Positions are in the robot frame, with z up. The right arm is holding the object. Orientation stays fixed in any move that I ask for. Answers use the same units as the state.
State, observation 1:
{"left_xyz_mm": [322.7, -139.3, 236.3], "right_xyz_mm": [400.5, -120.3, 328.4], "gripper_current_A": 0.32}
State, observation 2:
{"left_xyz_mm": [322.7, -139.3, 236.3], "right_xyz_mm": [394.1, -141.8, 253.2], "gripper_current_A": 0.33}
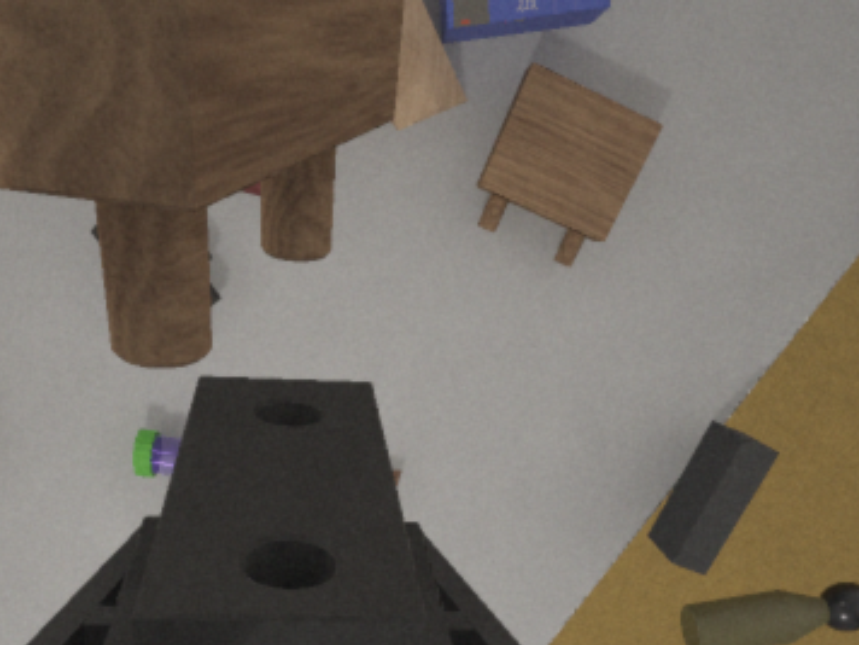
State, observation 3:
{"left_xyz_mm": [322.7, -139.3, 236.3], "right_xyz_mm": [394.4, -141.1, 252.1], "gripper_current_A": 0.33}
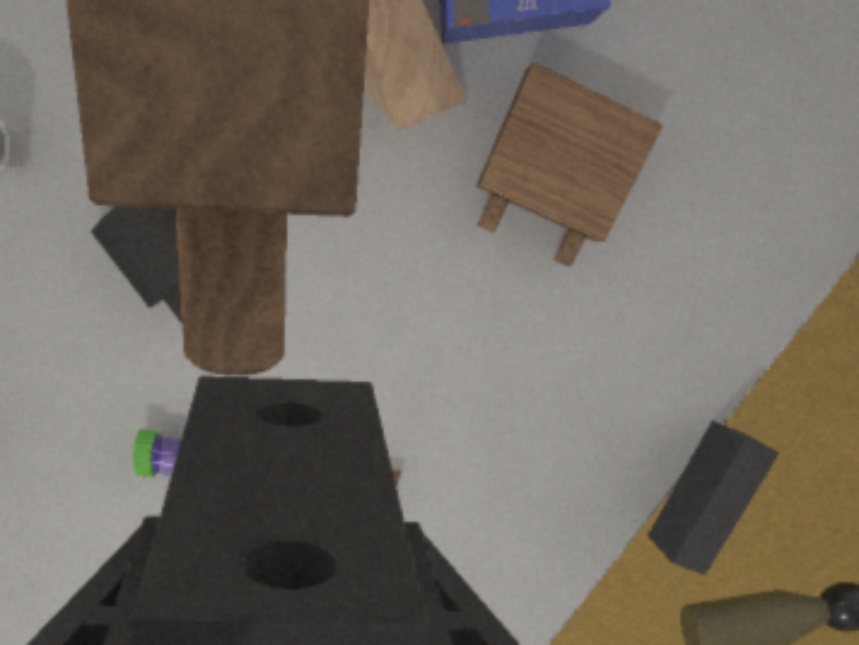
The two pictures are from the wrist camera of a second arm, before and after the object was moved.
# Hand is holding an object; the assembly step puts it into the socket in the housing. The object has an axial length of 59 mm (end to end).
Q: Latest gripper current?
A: 0.33 A
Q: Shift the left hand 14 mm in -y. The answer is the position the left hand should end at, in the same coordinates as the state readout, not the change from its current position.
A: [322.7, -153.3, 236.3]
